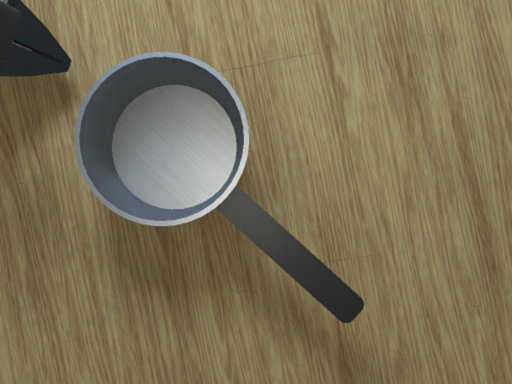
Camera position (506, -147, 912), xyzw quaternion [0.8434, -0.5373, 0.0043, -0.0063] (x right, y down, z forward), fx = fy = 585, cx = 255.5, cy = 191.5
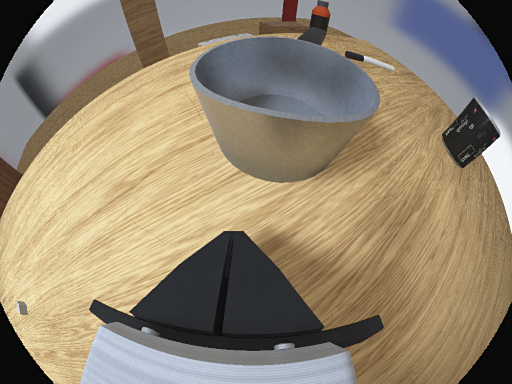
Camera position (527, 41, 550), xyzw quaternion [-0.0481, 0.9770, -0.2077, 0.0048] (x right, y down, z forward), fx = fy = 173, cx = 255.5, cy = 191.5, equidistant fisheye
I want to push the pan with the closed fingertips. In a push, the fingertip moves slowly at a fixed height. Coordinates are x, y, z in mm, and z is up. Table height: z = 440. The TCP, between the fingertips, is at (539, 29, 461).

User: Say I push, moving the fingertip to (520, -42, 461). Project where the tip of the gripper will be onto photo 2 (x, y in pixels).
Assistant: (276, 136)

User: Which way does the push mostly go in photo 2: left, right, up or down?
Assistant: up

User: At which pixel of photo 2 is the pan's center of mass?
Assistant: (285, 99)

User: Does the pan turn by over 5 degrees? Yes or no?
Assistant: No

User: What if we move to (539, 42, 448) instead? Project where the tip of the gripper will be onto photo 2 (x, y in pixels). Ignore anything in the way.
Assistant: (234, 262)

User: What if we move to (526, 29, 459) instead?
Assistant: (259, 240)

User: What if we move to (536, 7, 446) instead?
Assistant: (245, 207)
